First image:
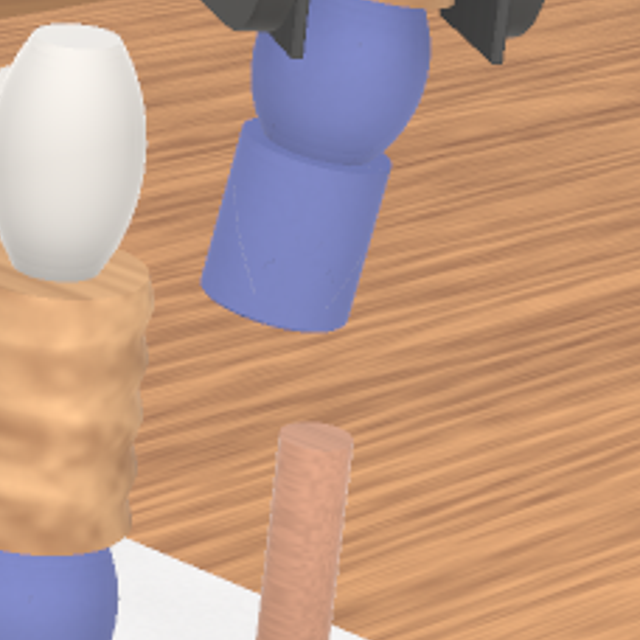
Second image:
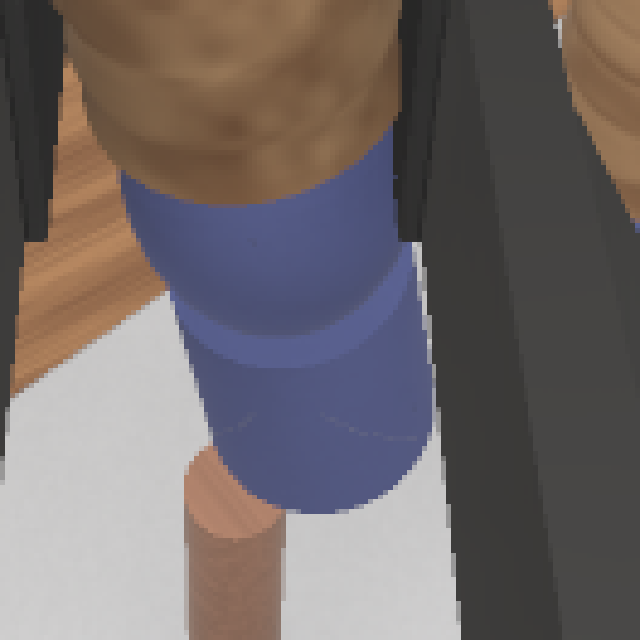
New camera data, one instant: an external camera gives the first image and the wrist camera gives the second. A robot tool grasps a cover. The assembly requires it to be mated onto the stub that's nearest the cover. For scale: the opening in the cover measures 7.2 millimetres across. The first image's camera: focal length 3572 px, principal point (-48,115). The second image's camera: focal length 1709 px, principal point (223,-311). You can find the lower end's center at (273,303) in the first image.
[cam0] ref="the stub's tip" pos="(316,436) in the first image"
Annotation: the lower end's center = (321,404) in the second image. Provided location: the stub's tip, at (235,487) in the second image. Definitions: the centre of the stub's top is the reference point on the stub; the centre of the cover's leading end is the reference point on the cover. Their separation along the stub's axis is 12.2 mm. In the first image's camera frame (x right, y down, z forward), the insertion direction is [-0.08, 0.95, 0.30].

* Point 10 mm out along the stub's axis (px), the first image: (328,331)
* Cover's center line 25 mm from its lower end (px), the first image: (347,37)
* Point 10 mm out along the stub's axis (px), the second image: (236,403)
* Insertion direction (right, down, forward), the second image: [0.00, 0.79, 0.61]
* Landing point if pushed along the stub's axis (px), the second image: (314,507)
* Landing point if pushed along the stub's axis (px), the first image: (258,430)

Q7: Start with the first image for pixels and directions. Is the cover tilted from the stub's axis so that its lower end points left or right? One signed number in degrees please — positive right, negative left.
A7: -9

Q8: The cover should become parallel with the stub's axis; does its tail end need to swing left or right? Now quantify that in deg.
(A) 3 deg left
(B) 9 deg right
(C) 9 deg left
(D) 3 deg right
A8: C

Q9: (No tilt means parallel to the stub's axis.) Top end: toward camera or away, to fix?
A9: toward

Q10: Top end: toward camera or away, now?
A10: away

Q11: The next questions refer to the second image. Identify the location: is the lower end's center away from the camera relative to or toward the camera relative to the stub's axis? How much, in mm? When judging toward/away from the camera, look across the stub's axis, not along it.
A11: Toward, 1.0 mm

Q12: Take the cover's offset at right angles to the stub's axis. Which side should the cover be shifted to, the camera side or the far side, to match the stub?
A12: The far side, 1.0 mm.

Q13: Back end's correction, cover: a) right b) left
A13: a

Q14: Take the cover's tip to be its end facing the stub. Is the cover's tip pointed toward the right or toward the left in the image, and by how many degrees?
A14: Toward the right, 9°
